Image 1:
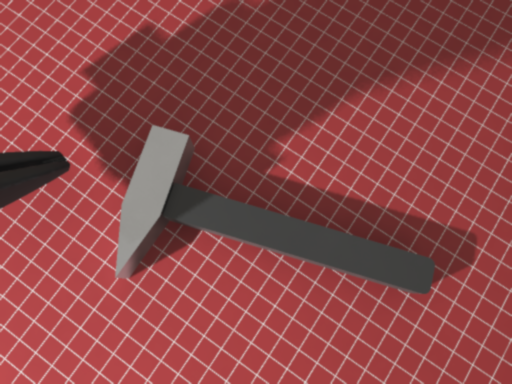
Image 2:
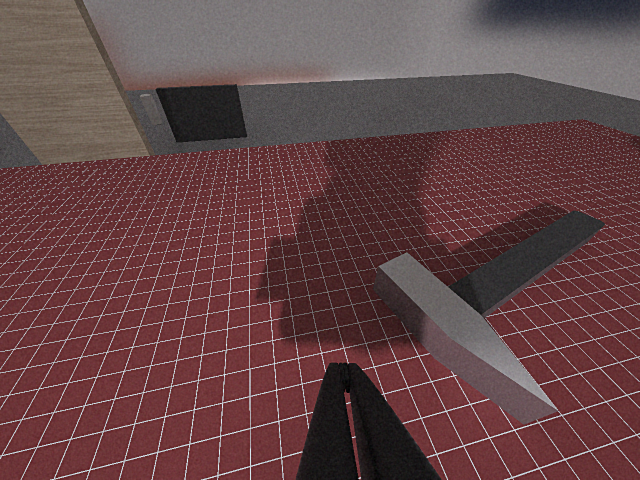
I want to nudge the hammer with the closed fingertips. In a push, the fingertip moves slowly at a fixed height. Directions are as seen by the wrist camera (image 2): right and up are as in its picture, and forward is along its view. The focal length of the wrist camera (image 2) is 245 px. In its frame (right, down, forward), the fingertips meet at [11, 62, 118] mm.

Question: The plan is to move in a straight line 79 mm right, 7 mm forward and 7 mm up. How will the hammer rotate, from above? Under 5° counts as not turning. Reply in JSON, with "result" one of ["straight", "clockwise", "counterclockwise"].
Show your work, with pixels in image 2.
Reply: The push goes from [342, 368] to [496, 347].
In image 2, it goes mostly right.
The center of mass is at [446, 308].
The push's line passes below the center of mass.
Pushing right, below the center of mass, turns it counterclockwise.
Answer: {"result": "counterclockwise"}

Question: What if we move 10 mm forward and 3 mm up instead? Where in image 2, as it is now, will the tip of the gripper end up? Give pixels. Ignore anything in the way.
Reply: [340, 352]

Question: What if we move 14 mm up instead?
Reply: [342, 339]

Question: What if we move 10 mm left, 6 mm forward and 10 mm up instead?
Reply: [322, 342]

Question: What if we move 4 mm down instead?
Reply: [342, 375]
